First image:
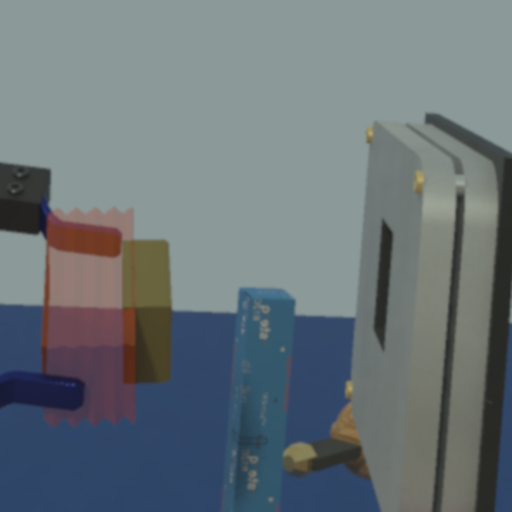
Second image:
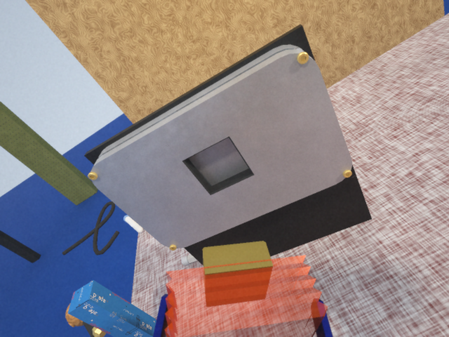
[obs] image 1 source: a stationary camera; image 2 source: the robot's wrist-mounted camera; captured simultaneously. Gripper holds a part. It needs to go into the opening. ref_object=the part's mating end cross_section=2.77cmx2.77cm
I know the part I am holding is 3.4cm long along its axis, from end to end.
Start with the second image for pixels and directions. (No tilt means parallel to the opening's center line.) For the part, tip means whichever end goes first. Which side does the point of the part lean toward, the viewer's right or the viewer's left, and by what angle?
The viewer's left, 6°

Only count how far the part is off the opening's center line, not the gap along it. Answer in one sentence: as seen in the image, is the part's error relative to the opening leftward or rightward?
Its error is rightward.

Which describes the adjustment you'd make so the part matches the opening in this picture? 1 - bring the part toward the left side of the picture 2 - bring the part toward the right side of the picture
1

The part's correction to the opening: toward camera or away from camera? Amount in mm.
Toward camera, 11.4 mm.

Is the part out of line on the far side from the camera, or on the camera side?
On the far side from the camera, 11.4 mm.

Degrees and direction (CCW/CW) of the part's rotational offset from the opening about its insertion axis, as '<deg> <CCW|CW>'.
31 CW

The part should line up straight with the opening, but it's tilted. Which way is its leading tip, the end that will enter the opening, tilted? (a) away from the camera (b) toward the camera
b

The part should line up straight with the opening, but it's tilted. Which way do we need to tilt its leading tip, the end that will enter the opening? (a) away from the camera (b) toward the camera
a

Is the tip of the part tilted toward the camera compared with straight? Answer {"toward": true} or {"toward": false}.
{"toward": true}
